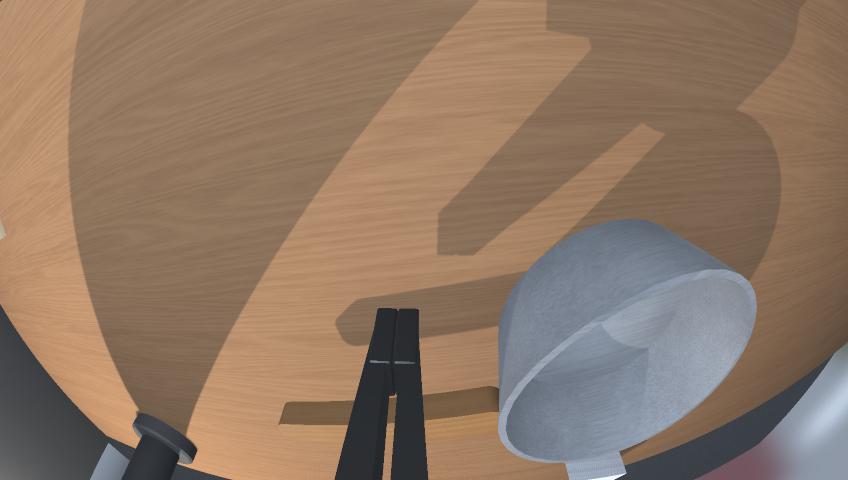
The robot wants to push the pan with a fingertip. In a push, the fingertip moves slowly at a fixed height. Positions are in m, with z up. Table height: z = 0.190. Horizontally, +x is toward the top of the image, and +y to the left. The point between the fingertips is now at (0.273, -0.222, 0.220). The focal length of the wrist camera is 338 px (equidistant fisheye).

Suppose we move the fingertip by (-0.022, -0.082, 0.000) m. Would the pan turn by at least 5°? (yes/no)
no
